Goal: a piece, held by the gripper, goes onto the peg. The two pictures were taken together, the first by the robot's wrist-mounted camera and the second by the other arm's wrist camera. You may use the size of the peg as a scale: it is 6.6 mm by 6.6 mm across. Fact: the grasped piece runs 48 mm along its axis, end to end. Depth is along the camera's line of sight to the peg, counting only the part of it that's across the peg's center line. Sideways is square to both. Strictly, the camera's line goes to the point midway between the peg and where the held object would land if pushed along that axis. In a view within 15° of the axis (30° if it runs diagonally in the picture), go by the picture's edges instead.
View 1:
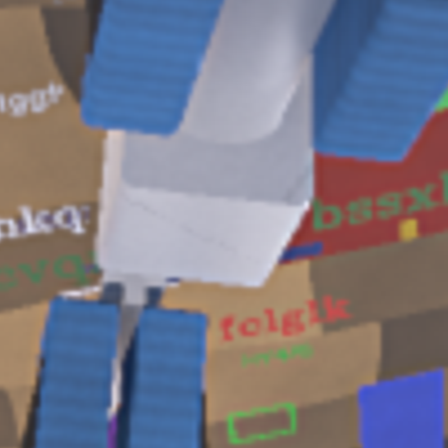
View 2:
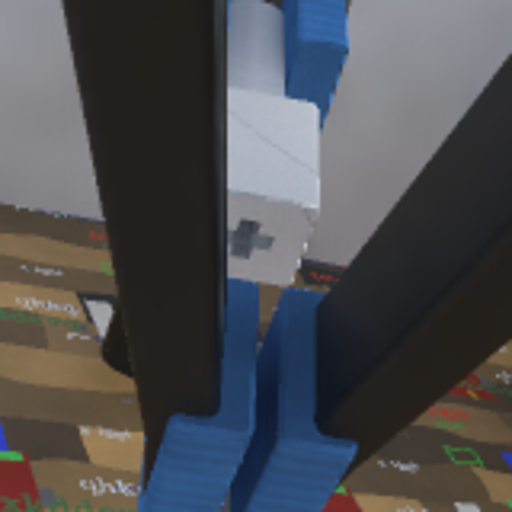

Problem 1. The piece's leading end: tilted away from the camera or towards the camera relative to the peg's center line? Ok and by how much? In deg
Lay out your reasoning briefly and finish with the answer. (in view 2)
Leading end at [244, 239]
30 mm back along its center line: [250, 87]
If it were straight, that would be at [250, 87]
The difference has a component of 0.0 px away from the camera
At about 5.27 px/mm, that's 0.0 / 5.27 = 0.0 mm
Its rear end leans asin(0.0 / 30) = 0° that way
Final answer: 0°

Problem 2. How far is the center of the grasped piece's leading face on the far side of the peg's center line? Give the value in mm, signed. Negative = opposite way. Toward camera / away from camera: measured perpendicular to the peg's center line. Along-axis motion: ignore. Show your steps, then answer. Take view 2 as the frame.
View 2: leading end at [244, 239], peg at [221, 395]
View 1: leading end at [185, 200], peg at [136, 275]
Let g be the gap along the axis, d the offset away from view 2's camera, and s the offset to the right in view 2
s ≈ 1.9 mm
In view 2 it looks 19.9 mm out along the axis: 0.82 g - 0.58 d = 19.9
In view 1 it looks 8.2 mm out along the axis: 0.37 g + 0.93 d + 0.07 s = 8.2
Solving: g = 23.7 mm, d = -0.8 mm
Final answer: -0.8

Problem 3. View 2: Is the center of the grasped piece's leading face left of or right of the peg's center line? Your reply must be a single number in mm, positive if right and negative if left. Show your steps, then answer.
Leading end at [244, 239], peg at [221, 395]
Gap along the axis ≈ 23.8 mm
Pushed straight on, it lands at [238, 391]
Its miss has a component of 16.5 px right
Scale that way ≈ 8.69 px/mm
Offset = 16.5 / 8.69 = 1.9 mm
Final answer: 1.9
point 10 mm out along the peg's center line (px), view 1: [149, 241]
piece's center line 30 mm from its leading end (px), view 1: [244, 51]
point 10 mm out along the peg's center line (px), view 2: [225, 327]
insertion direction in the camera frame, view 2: [-0.09, 0.81, -0.57]
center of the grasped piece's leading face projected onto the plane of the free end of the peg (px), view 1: [151, 287]

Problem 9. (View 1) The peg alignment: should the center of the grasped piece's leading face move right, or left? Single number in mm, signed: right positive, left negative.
-2.0
